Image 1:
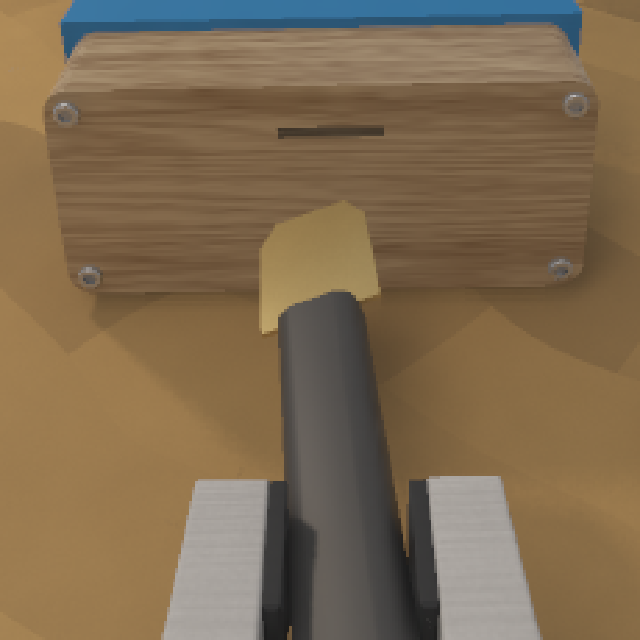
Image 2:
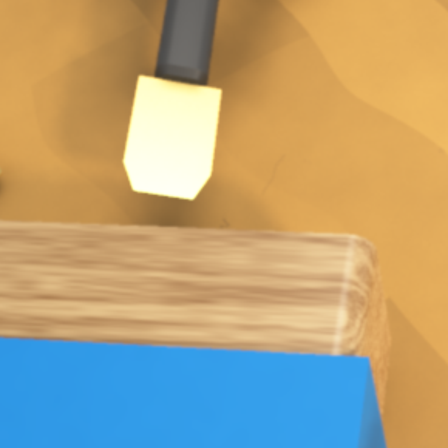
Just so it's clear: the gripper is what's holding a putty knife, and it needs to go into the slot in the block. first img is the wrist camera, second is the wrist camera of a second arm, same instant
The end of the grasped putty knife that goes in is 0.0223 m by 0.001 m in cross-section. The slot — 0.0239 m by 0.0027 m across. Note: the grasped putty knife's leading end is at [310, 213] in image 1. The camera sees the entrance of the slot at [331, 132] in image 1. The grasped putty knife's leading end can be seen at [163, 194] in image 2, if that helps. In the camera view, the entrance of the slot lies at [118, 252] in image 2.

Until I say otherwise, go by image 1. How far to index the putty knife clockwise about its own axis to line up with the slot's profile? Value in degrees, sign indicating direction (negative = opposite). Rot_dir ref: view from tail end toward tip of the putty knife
19
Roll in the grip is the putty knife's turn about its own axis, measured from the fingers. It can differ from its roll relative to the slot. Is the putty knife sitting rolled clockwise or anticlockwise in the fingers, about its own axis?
anticlockwise
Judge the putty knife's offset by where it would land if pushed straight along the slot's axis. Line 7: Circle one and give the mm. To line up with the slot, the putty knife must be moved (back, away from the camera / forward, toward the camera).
Forward, toward the camera, 6.8 mm
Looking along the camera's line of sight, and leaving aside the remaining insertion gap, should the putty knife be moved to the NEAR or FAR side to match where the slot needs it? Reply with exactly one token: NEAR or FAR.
NEAR
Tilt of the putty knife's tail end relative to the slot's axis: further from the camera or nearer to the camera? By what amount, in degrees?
4° nearer
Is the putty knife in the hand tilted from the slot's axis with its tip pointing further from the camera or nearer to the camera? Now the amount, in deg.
4° further
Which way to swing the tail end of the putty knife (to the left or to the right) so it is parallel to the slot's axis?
left
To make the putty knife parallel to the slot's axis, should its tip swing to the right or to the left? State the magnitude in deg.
4° right
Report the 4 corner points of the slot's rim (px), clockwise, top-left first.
[277, 128], [384, 126], [384, 136], [278, 138]
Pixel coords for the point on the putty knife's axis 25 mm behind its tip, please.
[317, 279]
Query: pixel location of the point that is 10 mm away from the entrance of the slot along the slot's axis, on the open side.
[331, 154]
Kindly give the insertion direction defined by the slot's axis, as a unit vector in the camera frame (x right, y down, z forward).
[0.00, -0.44, 0.90]
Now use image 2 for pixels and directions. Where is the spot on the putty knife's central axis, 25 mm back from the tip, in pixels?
[175, 117]
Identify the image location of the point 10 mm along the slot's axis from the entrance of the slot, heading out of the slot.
[128, 218]
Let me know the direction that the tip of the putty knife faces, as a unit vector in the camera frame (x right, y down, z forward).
[-0.02, 0.87, -0.49]
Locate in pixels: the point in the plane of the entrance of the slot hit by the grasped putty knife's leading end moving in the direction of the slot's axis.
[143, 267]
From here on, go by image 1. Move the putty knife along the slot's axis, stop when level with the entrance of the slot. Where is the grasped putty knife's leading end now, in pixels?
[312, 158]
